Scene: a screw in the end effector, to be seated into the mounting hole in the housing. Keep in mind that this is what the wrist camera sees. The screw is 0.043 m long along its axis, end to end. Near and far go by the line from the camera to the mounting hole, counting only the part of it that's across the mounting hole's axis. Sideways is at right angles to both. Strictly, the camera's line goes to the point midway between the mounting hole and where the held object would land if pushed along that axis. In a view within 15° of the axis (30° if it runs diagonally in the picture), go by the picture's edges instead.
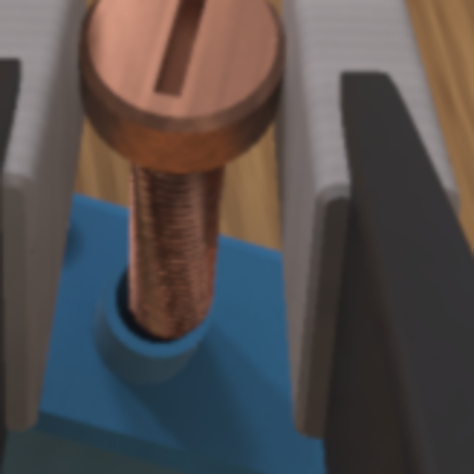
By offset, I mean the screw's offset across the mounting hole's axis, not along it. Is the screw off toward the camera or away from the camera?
toward the camera
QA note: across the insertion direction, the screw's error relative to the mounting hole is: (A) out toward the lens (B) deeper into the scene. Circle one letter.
A
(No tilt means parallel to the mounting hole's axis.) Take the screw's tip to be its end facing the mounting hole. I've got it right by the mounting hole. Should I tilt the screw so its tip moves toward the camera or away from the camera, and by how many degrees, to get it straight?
Tip away from the camera, 4°
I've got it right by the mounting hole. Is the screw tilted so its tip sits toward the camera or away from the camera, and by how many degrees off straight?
Tip toward the camera, 4°
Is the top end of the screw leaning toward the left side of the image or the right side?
Left side
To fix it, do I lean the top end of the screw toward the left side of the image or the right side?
Right side
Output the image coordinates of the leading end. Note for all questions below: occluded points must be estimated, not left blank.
[171, 298]
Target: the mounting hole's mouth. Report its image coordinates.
[159, 297]
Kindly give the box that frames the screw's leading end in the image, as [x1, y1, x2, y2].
[132, 261, 211, 337]
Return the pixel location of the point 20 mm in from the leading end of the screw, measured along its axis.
[176, 195]
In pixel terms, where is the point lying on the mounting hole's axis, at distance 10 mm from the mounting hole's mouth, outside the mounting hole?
[174, 267]
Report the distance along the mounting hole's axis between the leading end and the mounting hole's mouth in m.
0.010 m
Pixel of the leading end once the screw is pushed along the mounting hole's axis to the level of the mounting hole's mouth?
[157, 326]
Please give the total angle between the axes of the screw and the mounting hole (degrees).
11 deg
